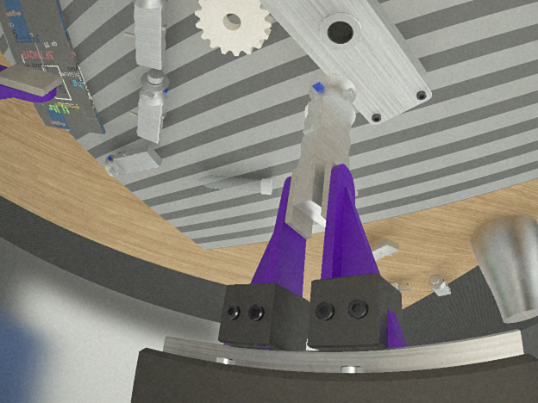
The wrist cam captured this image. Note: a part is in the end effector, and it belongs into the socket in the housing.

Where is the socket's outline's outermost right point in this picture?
(352, 33)
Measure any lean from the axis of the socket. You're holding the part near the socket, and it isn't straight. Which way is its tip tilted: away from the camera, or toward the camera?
toward
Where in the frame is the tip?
(333, 83)
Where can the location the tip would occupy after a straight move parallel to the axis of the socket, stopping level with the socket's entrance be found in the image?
(336, 46)
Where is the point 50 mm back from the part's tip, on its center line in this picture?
(323, 182)
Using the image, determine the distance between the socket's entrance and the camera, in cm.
17.0 cm
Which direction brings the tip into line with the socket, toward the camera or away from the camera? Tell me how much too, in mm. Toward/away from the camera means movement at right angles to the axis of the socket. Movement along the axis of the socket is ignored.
toward, 8 mm
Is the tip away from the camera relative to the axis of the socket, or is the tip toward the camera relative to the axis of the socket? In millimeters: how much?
away, 8 mm
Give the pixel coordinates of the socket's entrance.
(340, 32)
